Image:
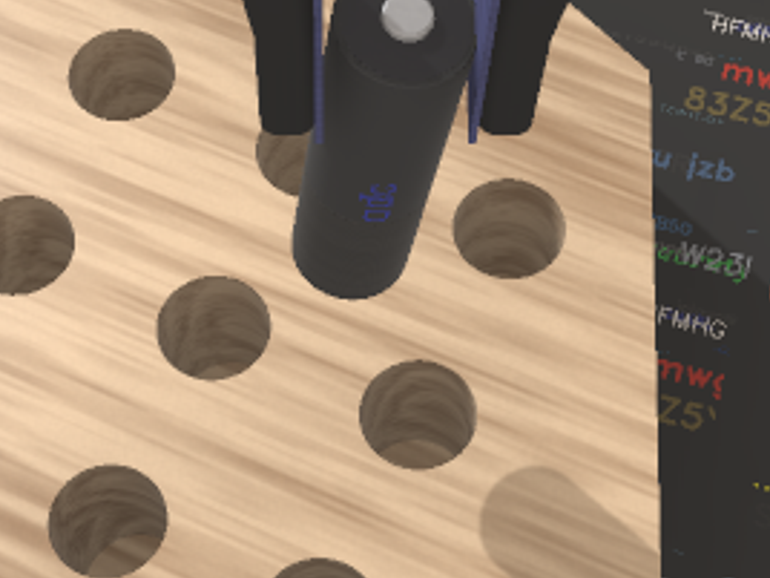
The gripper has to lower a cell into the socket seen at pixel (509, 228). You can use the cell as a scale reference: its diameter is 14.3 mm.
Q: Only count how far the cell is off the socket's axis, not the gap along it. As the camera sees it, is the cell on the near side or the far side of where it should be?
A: the near side
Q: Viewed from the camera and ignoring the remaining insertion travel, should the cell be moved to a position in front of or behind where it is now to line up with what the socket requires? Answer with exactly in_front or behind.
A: behind
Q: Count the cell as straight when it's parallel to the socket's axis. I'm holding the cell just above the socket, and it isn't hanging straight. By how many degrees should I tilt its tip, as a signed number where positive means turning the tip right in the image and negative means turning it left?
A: 7.7°
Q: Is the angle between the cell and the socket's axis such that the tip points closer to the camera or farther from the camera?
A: Farther
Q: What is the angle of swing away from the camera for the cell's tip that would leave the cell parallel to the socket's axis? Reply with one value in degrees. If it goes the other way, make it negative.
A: -1.6
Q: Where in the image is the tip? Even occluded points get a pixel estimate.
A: [349, 247]
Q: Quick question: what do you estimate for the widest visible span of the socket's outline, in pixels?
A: 114
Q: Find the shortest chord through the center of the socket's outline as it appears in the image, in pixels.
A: 100
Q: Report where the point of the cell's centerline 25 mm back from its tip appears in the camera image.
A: [374, 147]
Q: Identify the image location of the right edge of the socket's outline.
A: [566, 230]
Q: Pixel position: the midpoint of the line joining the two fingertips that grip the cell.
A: [394, 87]
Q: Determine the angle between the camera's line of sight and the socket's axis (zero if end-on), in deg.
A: 28.2
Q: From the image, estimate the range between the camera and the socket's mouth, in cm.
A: 25.0 cm
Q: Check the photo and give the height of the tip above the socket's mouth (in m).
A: 0.0299
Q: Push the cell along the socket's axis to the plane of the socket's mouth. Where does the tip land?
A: [354, 348]
